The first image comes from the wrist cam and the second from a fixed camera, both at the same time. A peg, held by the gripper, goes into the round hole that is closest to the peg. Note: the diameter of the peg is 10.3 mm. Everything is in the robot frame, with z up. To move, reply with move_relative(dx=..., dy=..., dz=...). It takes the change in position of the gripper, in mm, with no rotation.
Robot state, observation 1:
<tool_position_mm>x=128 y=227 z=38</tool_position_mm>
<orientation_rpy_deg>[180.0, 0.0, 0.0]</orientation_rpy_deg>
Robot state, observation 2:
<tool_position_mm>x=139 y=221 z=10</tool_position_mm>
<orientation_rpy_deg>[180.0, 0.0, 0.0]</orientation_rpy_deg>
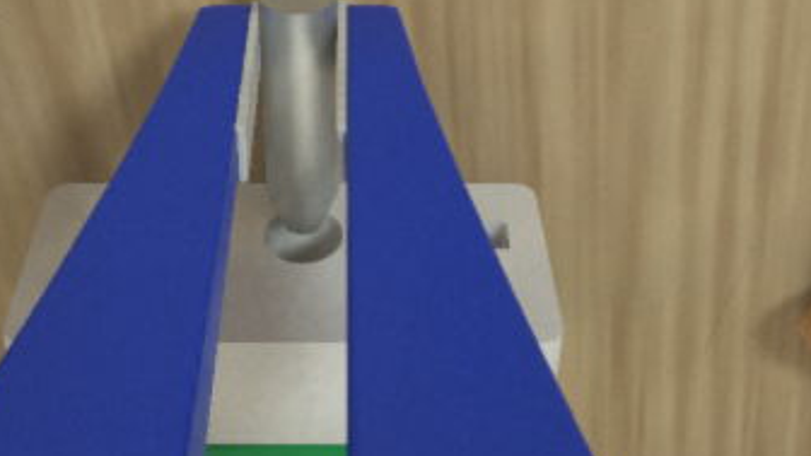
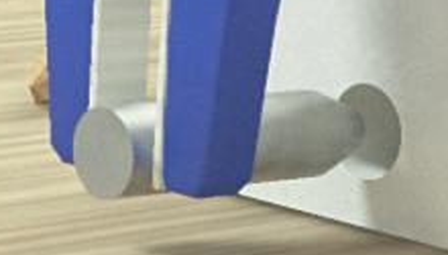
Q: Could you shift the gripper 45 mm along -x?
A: move_relative(dx=-45, dy=0, dz=0)

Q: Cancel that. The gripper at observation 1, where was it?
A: x=128 y=227 z=38

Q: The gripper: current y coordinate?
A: 221
